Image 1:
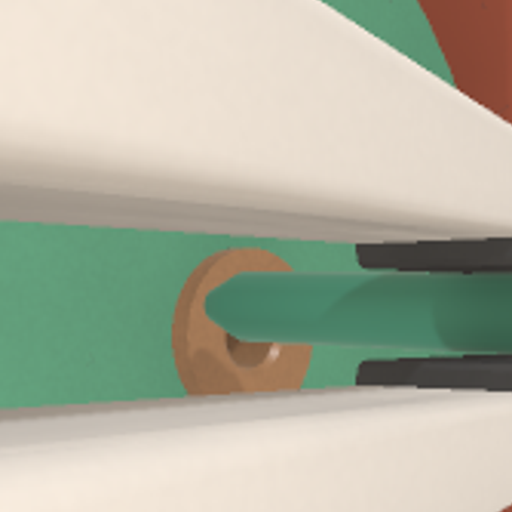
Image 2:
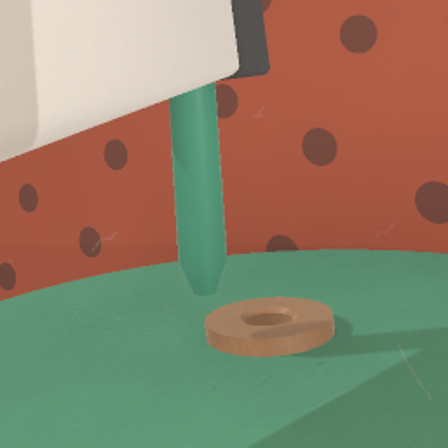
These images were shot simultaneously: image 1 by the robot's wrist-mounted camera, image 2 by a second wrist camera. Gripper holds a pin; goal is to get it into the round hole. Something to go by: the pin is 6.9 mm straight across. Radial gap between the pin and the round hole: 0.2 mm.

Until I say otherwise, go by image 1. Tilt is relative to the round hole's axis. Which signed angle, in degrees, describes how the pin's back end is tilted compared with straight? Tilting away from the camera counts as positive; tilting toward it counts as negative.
+1.9°

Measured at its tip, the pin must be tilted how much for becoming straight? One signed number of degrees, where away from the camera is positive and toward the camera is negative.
+1.9°

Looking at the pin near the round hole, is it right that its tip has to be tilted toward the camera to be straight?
No

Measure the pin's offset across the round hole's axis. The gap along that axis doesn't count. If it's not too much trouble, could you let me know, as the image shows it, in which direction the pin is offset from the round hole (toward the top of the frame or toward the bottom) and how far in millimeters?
Toward the top of the frame, 3.1 mm

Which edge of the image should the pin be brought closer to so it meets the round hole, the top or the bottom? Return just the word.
bottom

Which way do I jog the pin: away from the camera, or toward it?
away
